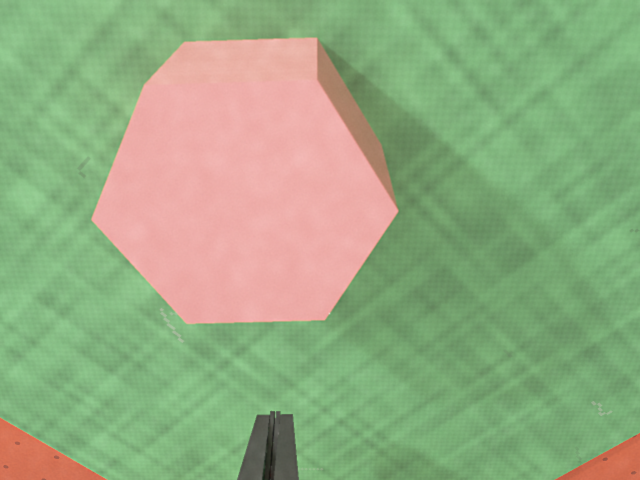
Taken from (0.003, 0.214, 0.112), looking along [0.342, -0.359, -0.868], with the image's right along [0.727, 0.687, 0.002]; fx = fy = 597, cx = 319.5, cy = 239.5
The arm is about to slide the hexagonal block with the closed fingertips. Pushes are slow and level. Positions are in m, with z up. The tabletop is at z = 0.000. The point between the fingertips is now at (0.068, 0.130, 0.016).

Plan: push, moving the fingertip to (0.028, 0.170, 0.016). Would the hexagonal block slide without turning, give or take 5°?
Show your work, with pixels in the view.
The push goes from (276, 432) to (254, 214).
In the view, it goes mostly up.
The center of mass is at (253, 177). Projected to the push's height, it's at (252, 181).
The push's line passes through the center of mass.
Pushing up, through the center of mass, slides it with almost no turn.
Answer: Yes
